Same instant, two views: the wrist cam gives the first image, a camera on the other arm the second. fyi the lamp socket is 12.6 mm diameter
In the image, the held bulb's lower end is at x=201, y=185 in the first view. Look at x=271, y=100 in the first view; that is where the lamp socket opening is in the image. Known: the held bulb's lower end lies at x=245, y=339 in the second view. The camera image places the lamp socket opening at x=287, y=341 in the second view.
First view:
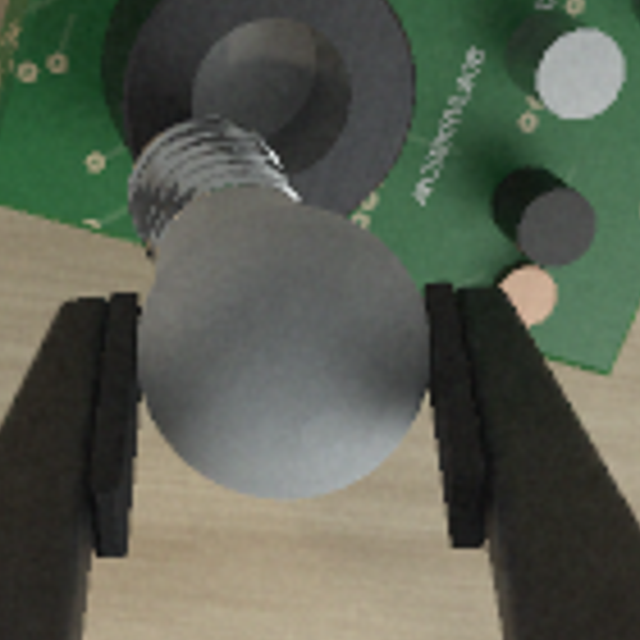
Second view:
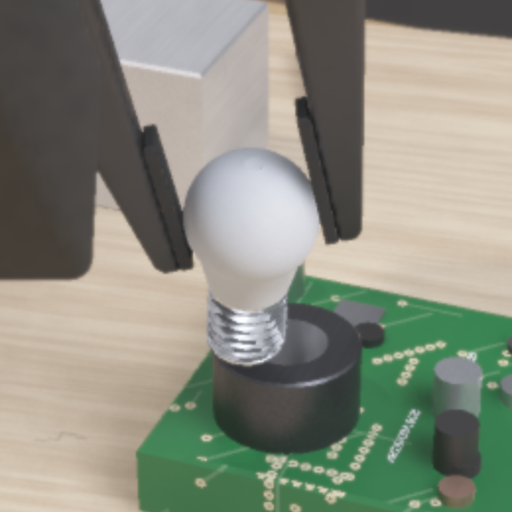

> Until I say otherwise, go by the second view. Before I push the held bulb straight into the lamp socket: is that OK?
Not yet. Tilt the held bulb's back end 2.4° left and 11.1° to the far side, pivoting on its leading end. Shift the held bulb 6.3 mm right and 5.2 mm to the far side. Then guide it straight in.
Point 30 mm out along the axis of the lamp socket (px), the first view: x=370, y=208
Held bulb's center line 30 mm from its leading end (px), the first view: x=304, y=396
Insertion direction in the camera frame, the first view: [-0.16, -0.39, 0.91]
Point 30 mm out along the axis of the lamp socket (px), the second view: x=288, y=170
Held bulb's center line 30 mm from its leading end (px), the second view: x=253, y=187
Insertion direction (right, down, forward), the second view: [-0.04, 0.82, 0.58]
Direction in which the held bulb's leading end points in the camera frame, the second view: [-0.08, 0.69, 0.72]
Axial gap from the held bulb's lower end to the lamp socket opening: 4.0 mm
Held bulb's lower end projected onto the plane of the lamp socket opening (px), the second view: x=245, y=360
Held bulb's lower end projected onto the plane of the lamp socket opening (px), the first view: x=192, y=171
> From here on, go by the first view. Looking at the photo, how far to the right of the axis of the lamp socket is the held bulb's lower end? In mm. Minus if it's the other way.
-6.2
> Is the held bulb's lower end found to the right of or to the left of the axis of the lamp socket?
Left
